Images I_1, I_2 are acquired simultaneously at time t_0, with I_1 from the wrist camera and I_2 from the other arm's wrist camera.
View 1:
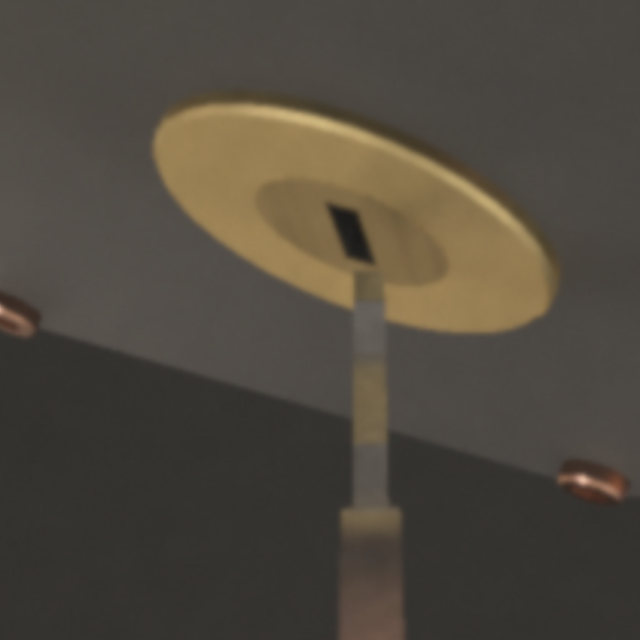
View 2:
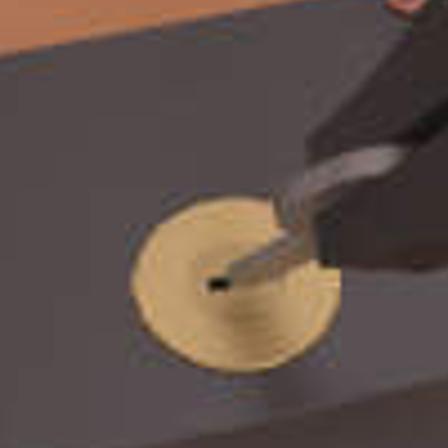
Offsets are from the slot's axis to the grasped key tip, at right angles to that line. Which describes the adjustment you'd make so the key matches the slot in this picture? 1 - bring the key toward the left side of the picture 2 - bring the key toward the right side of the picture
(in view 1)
1
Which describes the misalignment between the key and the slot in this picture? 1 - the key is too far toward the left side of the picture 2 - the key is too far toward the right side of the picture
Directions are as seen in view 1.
2
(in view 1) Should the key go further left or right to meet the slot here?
left
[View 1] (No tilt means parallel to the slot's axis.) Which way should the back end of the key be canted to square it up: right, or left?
It should be canted left.
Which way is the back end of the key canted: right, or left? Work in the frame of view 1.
It's canted right.
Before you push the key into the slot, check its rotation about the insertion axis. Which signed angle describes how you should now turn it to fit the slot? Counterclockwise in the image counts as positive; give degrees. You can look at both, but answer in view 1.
+5°
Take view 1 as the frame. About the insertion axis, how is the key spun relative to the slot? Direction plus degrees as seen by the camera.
CW 5°
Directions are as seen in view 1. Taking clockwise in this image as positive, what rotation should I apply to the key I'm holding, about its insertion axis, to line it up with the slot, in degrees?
-5°
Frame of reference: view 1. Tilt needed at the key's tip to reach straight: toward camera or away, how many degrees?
Toward, 29°
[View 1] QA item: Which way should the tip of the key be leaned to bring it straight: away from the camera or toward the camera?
The tip should be leaned 29° toward the camera.
